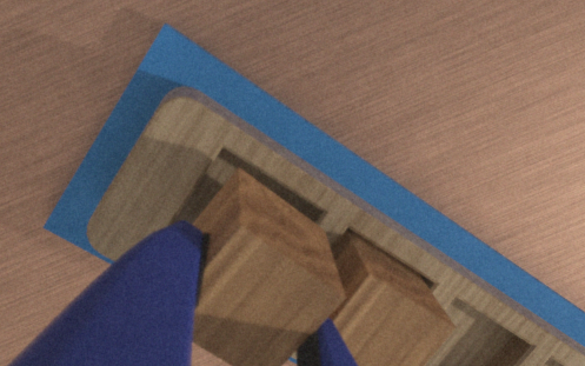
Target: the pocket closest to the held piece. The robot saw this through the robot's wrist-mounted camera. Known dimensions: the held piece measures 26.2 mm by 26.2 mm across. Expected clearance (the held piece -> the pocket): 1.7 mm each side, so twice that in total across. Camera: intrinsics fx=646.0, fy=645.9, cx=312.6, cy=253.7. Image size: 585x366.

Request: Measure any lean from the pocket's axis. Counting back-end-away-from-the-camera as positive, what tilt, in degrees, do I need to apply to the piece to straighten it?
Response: -4 degrees
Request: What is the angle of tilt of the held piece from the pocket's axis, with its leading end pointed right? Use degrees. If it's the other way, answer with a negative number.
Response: 1
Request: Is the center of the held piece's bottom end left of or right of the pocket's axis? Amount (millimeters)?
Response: right, 1.6 mm
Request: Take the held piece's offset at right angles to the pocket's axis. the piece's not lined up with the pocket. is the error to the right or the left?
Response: to the right
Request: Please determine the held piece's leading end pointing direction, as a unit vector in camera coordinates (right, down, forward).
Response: [-0.11, -0.44, 0.89]
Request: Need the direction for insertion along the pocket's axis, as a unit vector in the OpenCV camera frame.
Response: [-0.13, -0.38, 0.92]
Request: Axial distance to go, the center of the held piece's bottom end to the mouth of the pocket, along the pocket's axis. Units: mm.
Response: 3.9 mm
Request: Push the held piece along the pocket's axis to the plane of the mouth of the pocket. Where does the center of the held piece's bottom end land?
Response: [248, 233]
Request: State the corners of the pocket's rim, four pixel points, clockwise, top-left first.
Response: [222, 147], [324, 212], [258, 303], [157, 247]
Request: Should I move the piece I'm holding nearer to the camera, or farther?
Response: I should move it nearer.
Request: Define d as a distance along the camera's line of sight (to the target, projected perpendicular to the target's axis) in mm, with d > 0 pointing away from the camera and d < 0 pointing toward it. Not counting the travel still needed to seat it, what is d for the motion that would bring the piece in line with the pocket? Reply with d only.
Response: -1.2
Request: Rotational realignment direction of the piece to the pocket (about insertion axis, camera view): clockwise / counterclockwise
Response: counterclockwise
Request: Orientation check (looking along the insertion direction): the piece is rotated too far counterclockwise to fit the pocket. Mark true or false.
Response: False
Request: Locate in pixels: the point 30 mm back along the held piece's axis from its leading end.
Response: [252, 302]
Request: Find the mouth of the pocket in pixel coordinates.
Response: [241, 229]
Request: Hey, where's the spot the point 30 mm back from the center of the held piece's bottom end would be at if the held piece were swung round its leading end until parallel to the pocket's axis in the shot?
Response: [255, 293]
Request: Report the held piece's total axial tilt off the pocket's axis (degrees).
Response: 4°
